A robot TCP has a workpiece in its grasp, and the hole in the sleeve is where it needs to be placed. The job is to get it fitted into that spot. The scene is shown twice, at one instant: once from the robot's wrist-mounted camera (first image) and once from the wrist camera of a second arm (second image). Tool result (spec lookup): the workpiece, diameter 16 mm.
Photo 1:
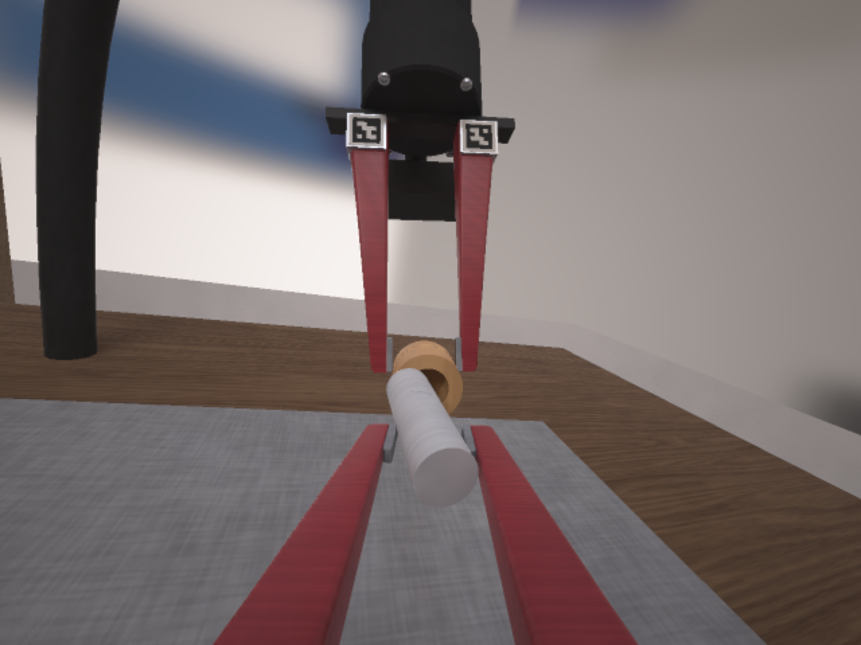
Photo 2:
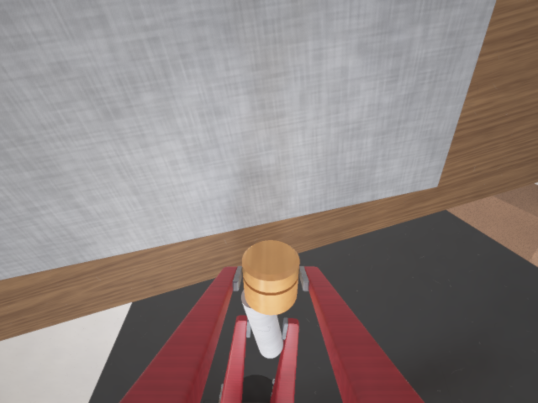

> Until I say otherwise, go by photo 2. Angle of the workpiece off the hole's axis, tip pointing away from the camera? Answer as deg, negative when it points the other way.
-2.8

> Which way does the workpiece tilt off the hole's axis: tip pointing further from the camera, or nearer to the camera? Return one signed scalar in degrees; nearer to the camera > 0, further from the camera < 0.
2.8

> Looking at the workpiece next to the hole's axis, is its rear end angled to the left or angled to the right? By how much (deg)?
9.1 degrees right

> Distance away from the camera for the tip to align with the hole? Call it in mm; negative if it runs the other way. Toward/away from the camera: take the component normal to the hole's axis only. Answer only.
1

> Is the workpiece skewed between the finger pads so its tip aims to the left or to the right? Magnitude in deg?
14.2 degrees left
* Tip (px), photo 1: [407, 388]
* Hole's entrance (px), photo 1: [427, 389]
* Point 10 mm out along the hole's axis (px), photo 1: [429, 399]
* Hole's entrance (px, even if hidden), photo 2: [270, 290]
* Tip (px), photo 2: [256, 294]
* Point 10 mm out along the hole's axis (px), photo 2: [270, 303]
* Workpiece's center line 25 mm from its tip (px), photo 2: [264, 321]
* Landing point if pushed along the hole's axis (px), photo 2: [256, 292]
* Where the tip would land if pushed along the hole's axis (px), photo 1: [407, 386]

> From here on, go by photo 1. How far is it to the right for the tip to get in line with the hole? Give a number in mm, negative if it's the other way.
7
